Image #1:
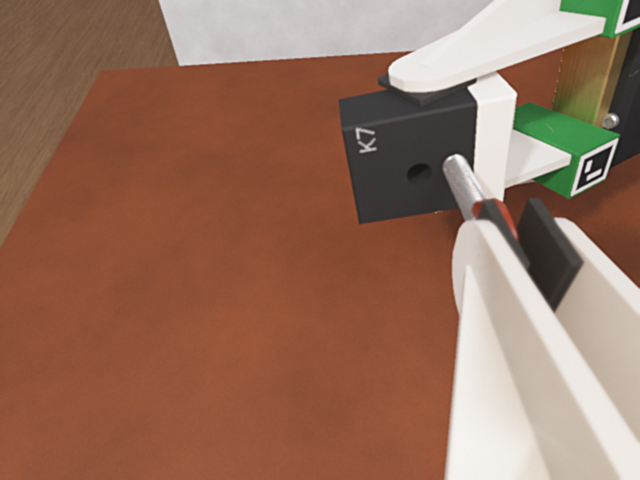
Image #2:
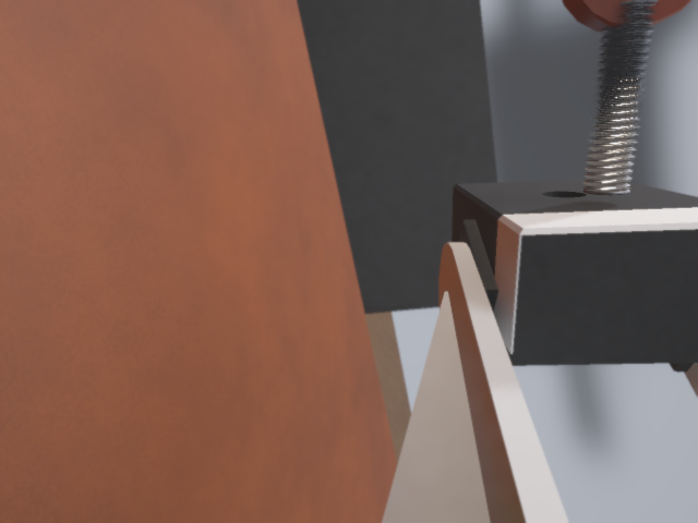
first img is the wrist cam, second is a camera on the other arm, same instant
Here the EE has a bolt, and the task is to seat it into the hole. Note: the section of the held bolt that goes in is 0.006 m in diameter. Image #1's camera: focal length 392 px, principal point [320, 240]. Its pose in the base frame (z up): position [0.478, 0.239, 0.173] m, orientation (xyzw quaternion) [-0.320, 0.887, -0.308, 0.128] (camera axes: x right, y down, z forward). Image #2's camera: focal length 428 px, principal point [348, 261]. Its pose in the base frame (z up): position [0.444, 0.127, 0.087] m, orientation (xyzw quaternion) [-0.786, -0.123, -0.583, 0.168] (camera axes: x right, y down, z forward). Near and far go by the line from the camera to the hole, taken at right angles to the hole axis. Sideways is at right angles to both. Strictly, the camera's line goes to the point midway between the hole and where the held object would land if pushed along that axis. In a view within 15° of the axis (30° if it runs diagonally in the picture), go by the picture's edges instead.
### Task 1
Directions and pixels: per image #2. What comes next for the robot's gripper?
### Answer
Shift the bolt 5.5 mm left and 6.9 mm away from the camera. Then push it straight in.
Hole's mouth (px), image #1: [419, 174]
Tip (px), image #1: [454, 164]
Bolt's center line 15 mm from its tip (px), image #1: [471, 200]
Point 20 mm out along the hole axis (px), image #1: [436, 223]
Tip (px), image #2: [605, 192]
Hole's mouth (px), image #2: [563, 194]
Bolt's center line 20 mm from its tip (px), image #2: [626, 34]
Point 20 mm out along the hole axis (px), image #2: [577, 58]
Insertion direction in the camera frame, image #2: [0.05, 0.95, 0.30]
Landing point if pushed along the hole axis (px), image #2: [603, 203]
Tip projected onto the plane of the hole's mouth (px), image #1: [452, 161]
